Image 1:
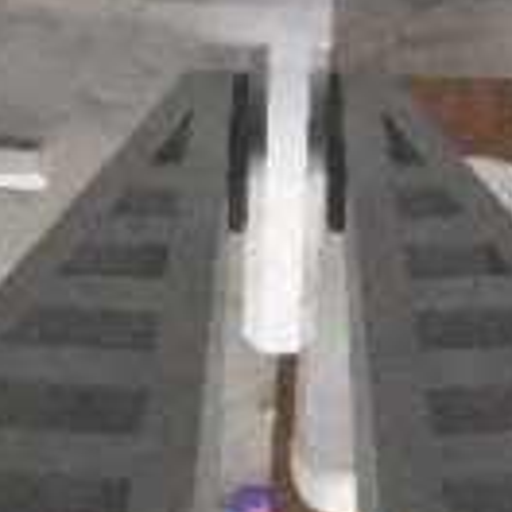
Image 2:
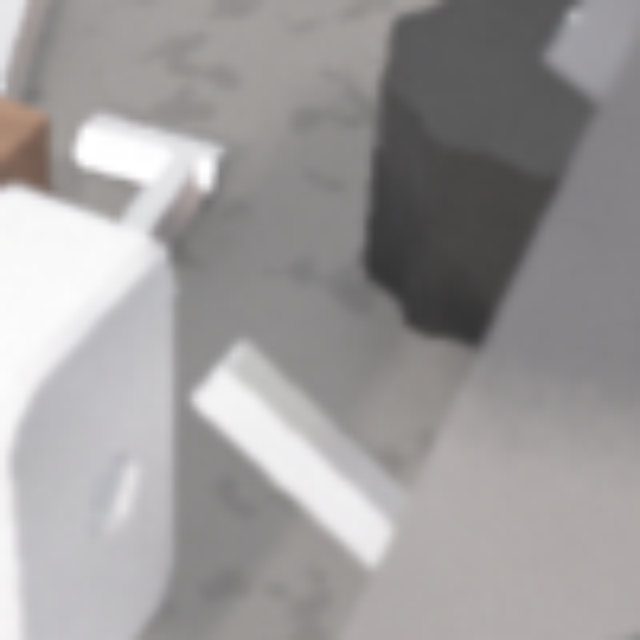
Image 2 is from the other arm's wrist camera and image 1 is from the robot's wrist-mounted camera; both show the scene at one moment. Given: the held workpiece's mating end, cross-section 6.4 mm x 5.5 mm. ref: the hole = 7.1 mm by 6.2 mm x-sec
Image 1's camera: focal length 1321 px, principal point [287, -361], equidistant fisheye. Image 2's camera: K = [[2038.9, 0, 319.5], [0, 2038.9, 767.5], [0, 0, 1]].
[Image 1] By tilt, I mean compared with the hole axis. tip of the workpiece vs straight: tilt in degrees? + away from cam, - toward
-30°
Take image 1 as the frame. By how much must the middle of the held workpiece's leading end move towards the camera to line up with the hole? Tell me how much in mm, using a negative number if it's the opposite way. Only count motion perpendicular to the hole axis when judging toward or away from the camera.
-4.4
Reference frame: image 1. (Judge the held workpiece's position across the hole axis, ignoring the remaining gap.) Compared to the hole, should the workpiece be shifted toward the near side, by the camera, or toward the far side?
Toward the far side, 4.4 mm.
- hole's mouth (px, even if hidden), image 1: [404, 312]
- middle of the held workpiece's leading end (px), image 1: [278, 336]
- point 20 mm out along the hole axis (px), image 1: [422, 212]
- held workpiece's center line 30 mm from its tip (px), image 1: [289, 41]
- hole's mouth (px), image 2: [111, 497]
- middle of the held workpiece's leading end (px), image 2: [215, 371]
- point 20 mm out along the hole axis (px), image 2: [369, 605]
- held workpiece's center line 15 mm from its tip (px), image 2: [369, 515]
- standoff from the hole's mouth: 1.8 mm
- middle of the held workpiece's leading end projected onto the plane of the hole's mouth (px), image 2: [193, 362]
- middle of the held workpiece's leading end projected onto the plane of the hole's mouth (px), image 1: [278, 344]
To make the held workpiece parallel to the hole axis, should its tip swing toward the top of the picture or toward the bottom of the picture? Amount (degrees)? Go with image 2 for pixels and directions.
down, 21°
